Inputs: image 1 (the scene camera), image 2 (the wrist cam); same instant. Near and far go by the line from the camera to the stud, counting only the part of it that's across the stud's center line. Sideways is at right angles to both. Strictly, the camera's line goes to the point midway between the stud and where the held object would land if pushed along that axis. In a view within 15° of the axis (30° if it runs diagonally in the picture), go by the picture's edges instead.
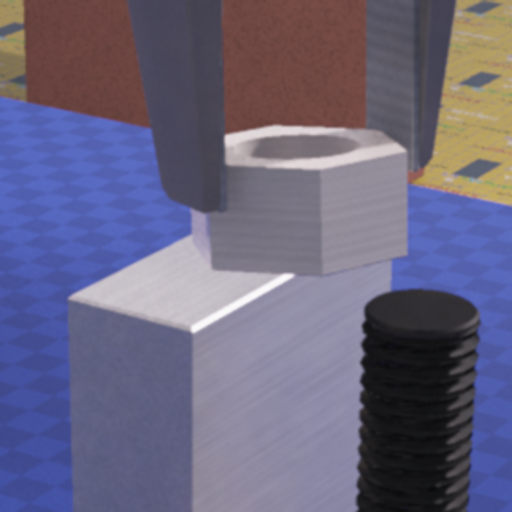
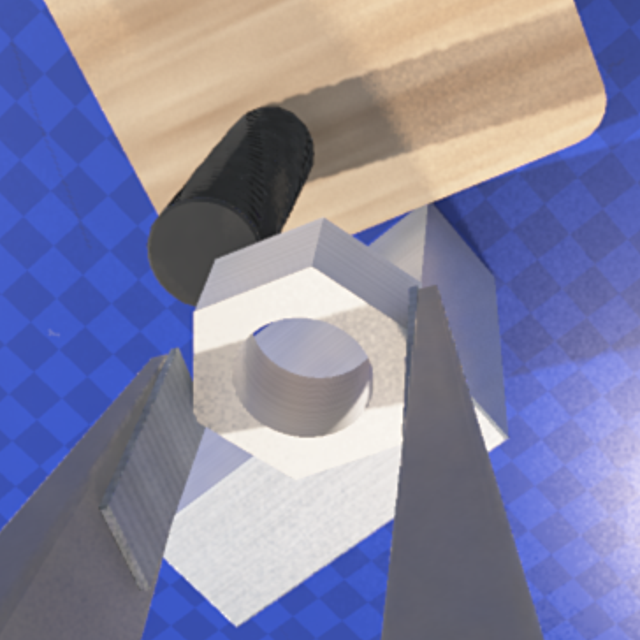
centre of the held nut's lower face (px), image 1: [298, 250]
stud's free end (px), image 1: [421, 309]
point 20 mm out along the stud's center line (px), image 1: [427, 192]
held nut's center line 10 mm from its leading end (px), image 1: [297, 189]
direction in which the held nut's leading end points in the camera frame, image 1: [0.03, 0.93, 0.36]
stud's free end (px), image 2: [204, 255]
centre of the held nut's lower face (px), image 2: [315, 322]
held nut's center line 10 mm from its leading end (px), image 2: [308, 354]
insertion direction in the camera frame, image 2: [0.04, -0.41, 0.91]
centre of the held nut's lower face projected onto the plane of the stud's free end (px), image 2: [321, 301]
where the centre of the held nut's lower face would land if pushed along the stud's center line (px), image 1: [297, 303]
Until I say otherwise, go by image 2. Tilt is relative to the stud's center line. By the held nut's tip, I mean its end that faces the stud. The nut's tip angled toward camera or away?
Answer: toward
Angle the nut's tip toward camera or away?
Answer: away
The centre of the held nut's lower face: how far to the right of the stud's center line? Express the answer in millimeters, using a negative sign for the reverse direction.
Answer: 21
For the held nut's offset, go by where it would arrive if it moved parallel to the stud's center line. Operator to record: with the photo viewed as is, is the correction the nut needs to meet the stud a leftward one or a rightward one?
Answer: Leftward
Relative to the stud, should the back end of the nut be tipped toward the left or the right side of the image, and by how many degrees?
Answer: Toward the left side, 3 degrees
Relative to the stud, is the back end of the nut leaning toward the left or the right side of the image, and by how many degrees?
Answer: Toward the right side, 3 degrees
